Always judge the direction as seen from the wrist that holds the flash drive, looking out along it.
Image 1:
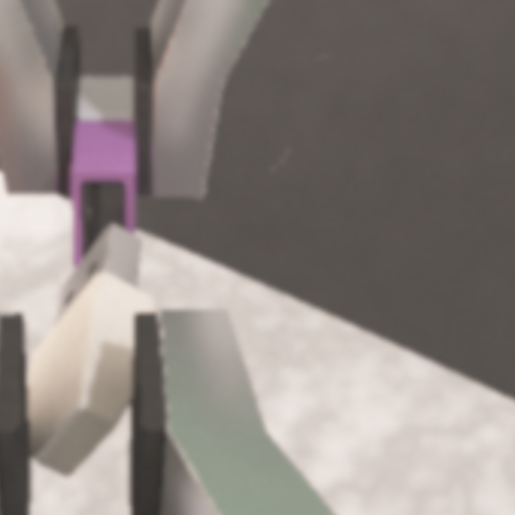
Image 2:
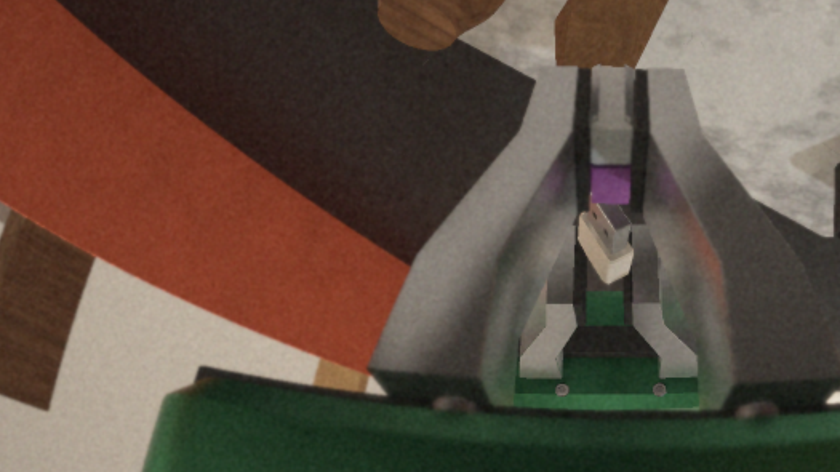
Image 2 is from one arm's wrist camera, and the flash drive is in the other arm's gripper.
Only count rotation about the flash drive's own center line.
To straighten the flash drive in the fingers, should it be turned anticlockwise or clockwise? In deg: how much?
31 degrees anticlockwise
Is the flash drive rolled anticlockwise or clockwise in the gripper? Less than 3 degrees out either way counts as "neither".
clockwise
